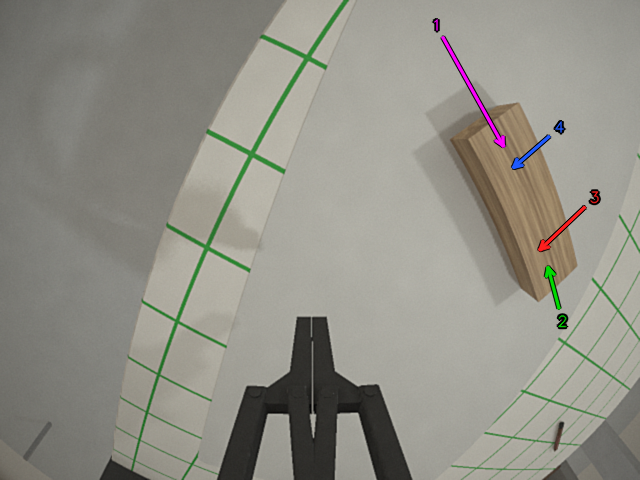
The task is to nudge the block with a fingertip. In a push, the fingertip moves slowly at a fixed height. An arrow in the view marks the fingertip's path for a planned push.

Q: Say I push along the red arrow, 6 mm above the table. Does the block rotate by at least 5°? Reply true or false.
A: true
